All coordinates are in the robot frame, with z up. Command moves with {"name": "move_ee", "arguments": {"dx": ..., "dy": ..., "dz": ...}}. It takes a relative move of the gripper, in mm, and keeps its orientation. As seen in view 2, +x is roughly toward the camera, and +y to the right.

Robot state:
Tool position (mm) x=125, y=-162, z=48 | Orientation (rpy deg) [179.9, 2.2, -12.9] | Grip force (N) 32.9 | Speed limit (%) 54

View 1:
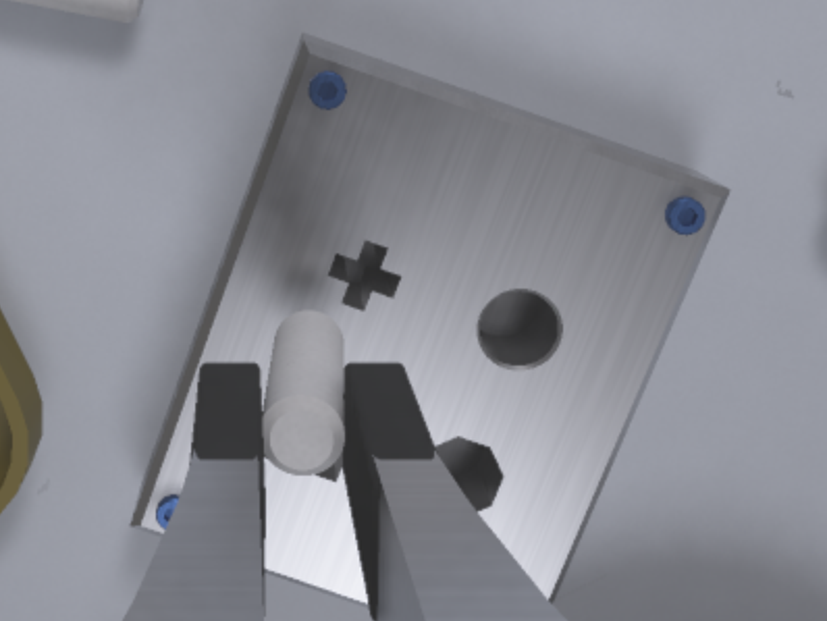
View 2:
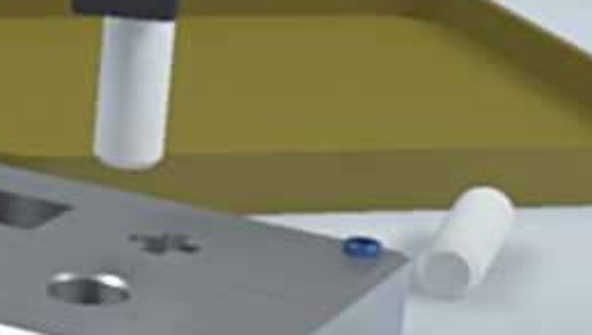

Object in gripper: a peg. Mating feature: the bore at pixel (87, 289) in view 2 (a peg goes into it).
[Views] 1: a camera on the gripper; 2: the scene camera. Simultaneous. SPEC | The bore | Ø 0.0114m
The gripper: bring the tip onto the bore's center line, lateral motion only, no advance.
{"name": "move_ee", "arguments": {"dx": 30, "dy": -8, "dz": 0}}
